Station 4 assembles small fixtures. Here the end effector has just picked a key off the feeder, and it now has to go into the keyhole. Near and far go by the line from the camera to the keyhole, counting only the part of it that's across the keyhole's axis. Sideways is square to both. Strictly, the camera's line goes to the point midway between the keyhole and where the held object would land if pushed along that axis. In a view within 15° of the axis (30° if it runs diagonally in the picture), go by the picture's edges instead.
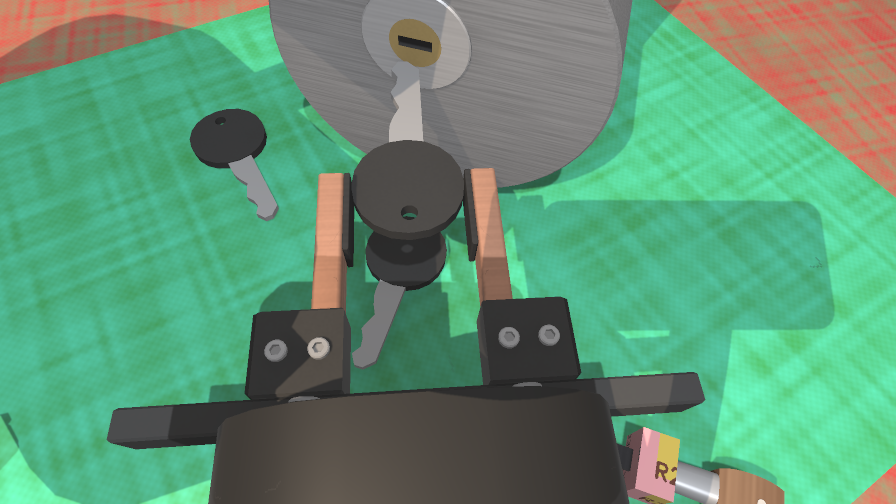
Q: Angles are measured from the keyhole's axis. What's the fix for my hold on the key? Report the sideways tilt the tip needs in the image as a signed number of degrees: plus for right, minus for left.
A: 19°

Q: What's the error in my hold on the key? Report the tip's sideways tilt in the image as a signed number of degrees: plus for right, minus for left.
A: -19°

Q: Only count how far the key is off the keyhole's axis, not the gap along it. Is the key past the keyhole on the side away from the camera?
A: Yes
